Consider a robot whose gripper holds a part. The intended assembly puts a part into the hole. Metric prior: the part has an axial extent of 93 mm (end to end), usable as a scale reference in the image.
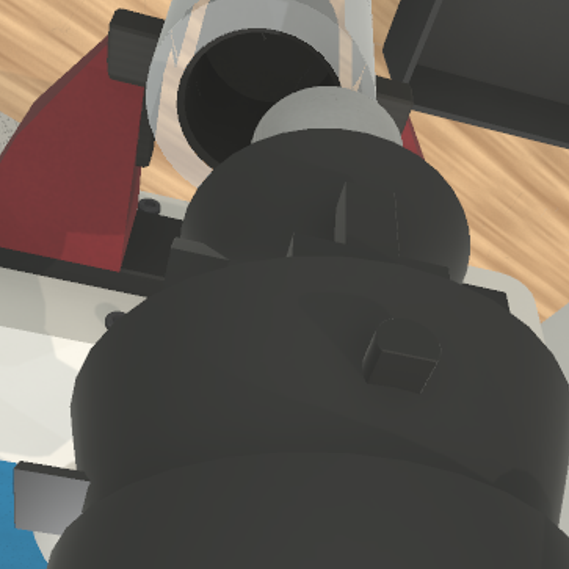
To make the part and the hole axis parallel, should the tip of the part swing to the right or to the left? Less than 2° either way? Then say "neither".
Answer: neither

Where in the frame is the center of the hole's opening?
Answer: (261, 113)

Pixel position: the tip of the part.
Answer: (326, 154)

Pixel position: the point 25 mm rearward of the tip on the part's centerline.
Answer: (324, 265)

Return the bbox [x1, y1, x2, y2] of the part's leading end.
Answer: [254, 86, 399, 214]

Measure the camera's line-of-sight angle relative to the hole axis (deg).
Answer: 29

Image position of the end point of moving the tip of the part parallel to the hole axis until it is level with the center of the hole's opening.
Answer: (327, 140)

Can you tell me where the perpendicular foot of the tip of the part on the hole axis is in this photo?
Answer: (259, 127)

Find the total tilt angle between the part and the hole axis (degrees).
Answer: 0
